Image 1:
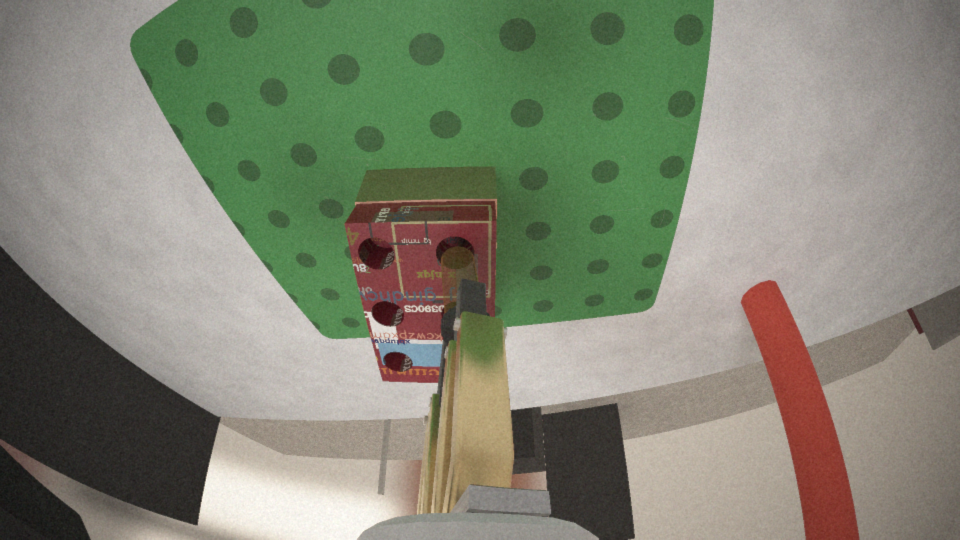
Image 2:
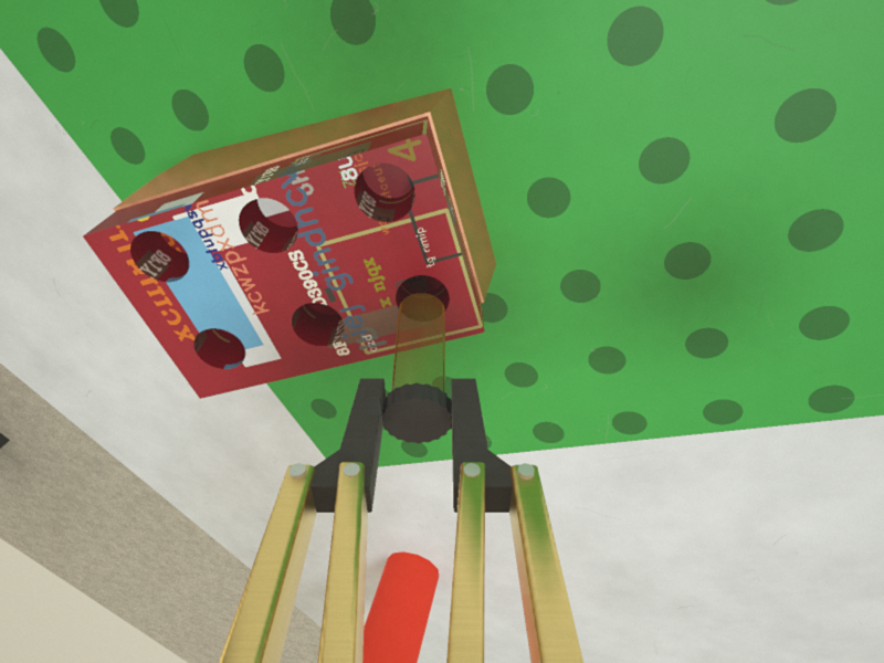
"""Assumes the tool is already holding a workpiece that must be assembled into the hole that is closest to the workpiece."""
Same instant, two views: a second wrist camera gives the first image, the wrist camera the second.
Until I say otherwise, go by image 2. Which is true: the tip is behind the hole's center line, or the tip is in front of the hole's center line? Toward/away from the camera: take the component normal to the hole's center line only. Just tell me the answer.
Behind
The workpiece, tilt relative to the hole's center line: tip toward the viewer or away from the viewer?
Toward
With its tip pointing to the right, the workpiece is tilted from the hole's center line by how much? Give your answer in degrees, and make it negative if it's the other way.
-1
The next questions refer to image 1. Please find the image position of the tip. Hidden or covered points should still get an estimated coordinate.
(457, 259)
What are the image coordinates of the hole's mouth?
(455, 253)
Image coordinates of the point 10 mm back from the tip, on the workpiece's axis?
(458, 269)
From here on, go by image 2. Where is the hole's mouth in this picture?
(422, 299)
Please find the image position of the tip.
(421, 309)
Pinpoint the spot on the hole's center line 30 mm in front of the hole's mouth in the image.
(420, 339)
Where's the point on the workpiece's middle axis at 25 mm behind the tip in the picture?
(420, 351)
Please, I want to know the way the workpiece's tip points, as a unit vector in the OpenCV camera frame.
[0.00, -0.67, 0.74]
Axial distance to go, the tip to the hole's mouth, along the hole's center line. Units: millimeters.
6.0 mm
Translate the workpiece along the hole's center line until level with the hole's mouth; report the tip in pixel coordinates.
(422, 302)
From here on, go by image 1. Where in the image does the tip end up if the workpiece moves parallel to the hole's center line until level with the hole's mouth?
(457, 254)
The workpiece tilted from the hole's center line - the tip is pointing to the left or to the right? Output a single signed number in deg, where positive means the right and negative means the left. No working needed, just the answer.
-7
